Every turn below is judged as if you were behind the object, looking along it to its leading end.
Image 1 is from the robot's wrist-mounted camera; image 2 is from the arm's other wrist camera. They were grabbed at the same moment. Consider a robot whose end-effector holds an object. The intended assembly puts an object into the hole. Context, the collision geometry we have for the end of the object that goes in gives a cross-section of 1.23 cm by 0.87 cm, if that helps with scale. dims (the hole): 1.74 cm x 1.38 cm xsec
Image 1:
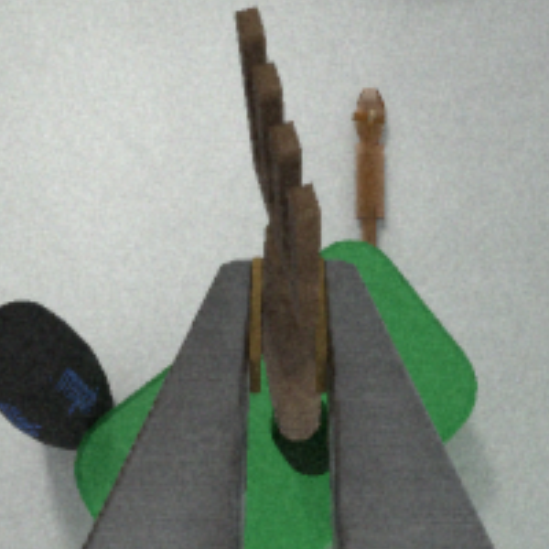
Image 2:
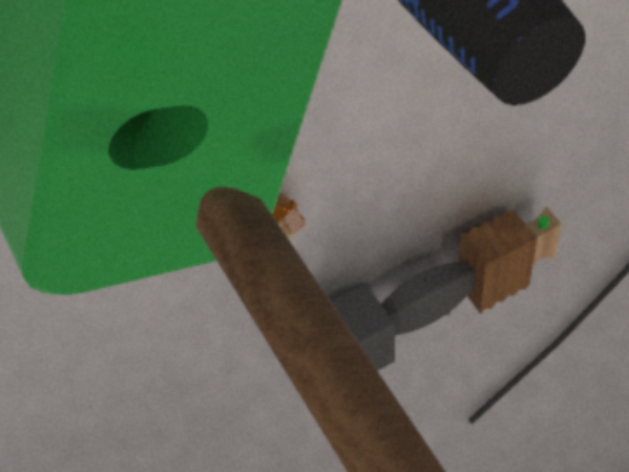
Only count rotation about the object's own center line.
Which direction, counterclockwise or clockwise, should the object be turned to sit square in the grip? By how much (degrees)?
16° clockwise
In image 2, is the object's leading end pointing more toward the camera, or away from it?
Away
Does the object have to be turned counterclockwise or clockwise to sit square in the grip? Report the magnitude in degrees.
16° clockwise
